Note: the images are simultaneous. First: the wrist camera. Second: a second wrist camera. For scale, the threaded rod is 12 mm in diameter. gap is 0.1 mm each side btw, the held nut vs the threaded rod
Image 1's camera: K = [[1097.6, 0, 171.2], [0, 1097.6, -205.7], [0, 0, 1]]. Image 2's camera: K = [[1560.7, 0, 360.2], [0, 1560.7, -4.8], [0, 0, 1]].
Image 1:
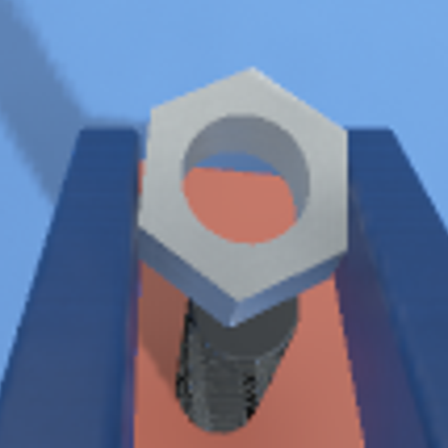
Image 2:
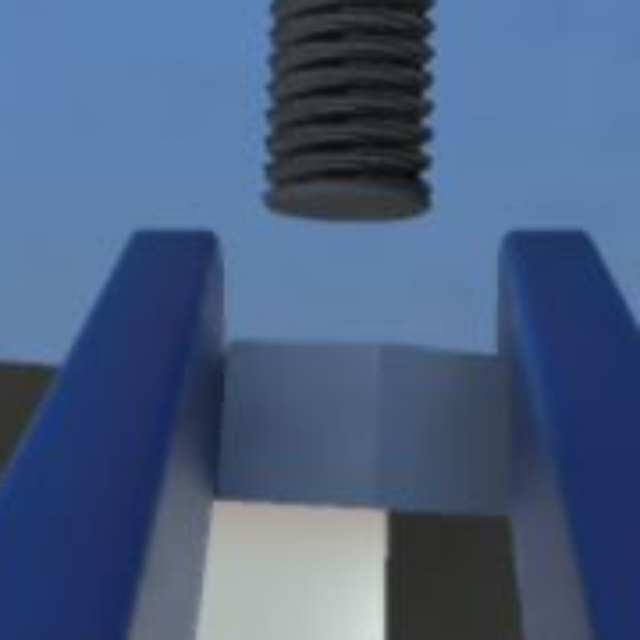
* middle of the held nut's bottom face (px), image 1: (235, 211)
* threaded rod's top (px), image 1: (244, 300)
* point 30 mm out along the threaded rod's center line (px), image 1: (272, 208)
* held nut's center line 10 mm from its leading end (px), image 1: (245, 177)
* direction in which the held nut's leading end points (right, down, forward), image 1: [-0.05, 0.62, 0.79]
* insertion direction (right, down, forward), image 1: [-0.03, 0.62, 0.79]
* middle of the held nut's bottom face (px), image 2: (363, 354)
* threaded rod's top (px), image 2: (346, 209)
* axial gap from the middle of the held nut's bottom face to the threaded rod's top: 9.1 mm
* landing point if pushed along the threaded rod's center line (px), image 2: (366, 225)
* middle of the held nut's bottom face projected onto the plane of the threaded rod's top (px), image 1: (229, 238)

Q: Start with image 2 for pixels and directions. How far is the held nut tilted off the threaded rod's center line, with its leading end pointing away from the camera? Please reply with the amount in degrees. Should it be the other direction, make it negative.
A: 0

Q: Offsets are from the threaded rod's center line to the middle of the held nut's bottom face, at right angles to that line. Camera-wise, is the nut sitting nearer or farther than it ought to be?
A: farther

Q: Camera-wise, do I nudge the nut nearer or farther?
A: nearer

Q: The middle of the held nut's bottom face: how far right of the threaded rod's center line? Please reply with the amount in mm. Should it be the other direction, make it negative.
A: +1.4

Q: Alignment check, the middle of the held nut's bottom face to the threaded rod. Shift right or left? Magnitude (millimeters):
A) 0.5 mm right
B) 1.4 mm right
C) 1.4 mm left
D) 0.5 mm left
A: C

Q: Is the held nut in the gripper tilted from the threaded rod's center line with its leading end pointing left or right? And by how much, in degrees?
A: right, 1°
